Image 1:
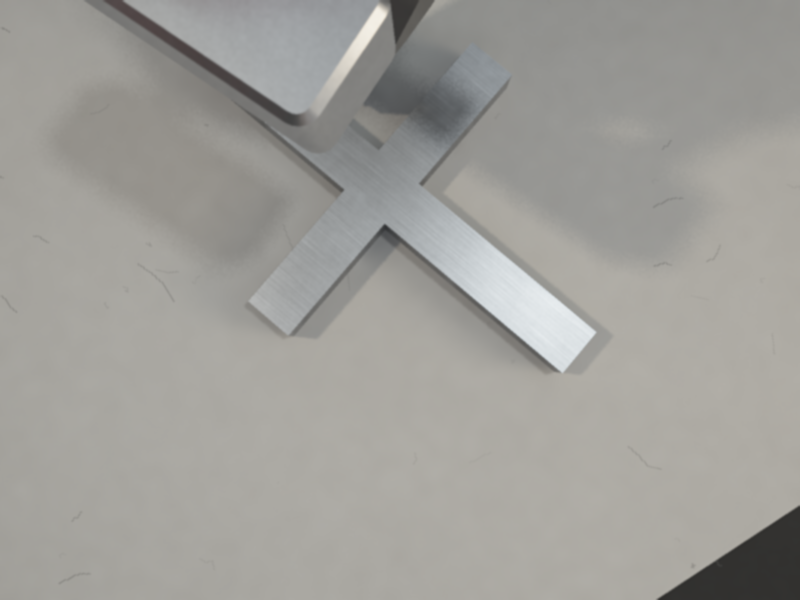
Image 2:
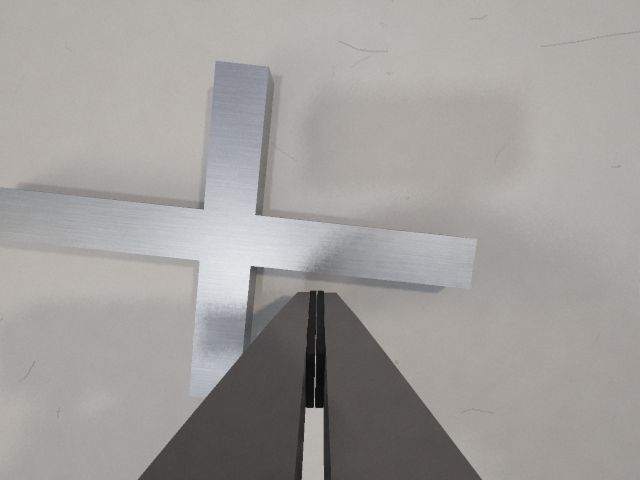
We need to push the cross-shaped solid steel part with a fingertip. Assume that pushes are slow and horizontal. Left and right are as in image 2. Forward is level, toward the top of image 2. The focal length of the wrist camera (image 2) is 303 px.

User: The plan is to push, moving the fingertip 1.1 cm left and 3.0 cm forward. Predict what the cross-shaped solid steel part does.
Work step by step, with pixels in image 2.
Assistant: The push goes from (316, 312) to (281, 222).
In image 2, it goes mostly up.
The center of mass is at (232, 236).
The push's line passes right of the center of mass.
Pushing up, right of the center of mass, turns it counterclockwise.
Answer: It slides, and turns counterclockwise by about 15° (seen from above).
